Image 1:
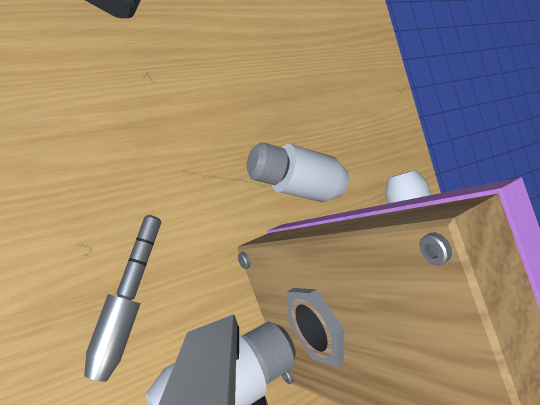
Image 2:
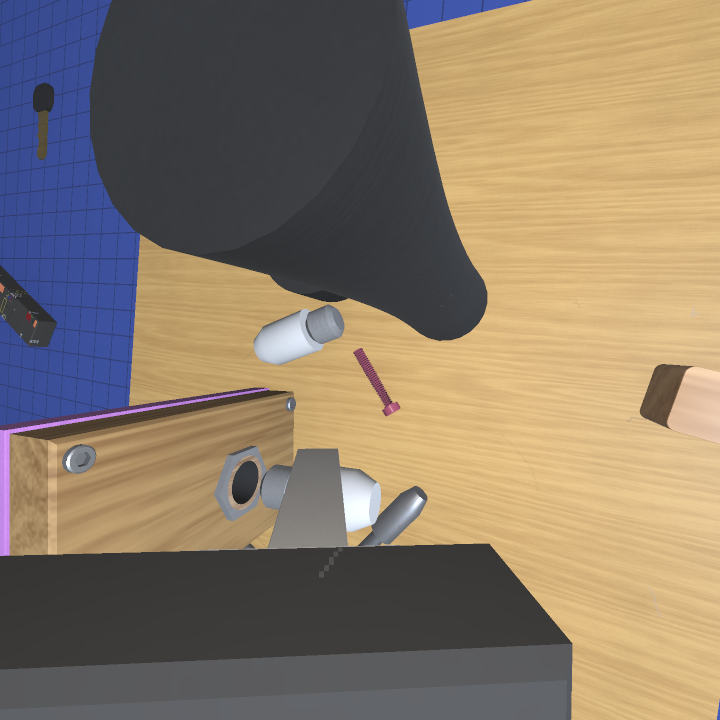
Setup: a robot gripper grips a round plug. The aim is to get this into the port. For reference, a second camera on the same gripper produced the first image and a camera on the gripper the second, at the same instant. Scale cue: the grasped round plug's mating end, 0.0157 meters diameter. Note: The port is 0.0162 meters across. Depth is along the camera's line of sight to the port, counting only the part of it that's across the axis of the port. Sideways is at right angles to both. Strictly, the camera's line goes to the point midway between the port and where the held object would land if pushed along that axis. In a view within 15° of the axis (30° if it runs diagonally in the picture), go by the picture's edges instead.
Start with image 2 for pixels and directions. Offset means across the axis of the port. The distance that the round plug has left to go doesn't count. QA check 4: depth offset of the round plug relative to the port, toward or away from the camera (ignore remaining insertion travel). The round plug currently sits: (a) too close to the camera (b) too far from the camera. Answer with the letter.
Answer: b
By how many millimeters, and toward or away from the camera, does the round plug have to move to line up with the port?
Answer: 1.0 mm toward the camera.
